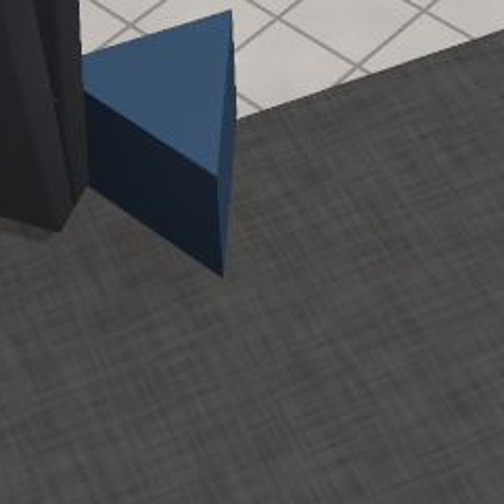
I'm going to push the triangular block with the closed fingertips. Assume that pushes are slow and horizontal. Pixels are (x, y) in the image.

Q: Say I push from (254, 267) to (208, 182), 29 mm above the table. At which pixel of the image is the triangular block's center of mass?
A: (169, 134)

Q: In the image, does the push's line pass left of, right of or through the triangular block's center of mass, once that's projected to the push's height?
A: Through it

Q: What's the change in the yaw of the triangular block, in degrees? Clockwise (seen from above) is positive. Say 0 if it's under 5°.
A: 0
